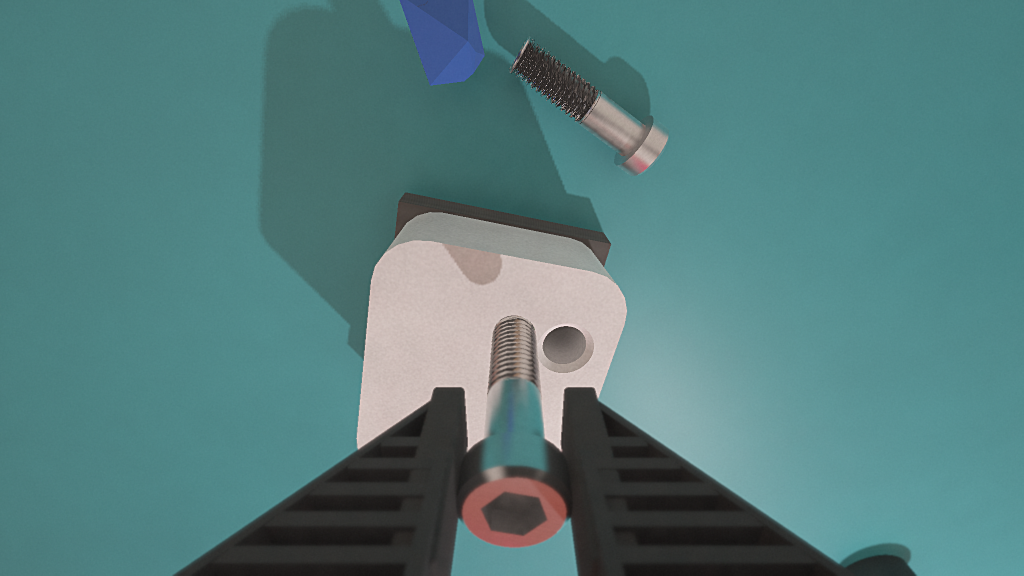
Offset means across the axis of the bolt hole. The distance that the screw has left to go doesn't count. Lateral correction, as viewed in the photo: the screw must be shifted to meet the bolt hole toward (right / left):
Right

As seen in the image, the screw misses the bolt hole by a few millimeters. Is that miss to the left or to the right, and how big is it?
To the left, 11.2 mm

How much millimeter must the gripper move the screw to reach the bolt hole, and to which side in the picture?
11.2 mm to the right

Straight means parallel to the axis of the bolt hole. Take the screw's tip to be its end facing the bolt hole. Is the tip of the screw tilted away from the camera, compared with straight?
No

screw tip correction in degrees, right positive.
-4

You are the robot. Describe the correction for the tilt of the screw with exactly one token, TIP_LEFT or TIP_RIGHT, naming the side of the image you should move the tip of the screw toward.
TIP_LEFT

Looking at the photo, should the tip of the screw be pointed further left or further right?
It should be pointed further left.

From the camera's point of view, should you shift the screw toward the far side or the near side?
The far side
